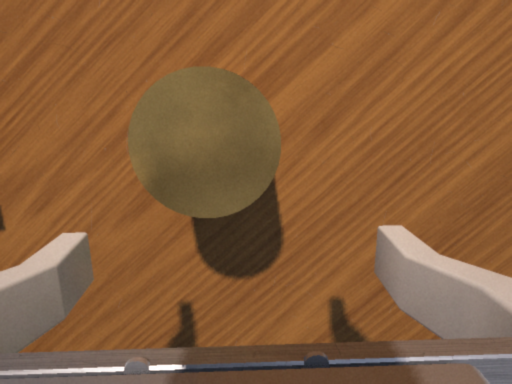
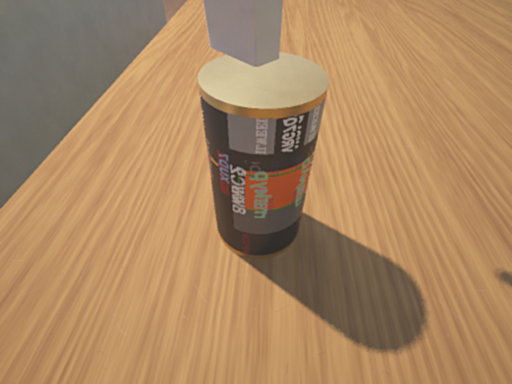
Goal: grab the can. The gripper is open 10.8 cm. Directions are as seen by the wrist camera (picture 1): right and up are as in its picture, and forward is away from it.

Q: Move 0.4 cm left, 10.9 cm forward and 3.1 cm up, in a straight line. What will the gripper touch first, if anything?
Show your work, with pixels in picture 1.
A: Path of the gripper's tip: (235, 253) to (237, 180)
Height above the table: 15.4 cm to 4.1 cm
After 10.1 cm, the body of the gripper hits the can at (208, 200).
Answer: The can

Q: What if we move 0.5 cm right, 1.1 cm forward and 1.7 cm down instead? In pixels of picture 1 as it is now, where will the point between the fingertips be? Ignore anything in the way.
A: (248, 290)

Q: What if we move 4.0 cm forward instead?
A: (239, 240)

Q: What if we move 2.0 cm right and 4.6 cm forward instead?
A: (279, 239)

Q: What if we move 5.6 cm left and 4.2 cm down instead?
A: (88, 365)
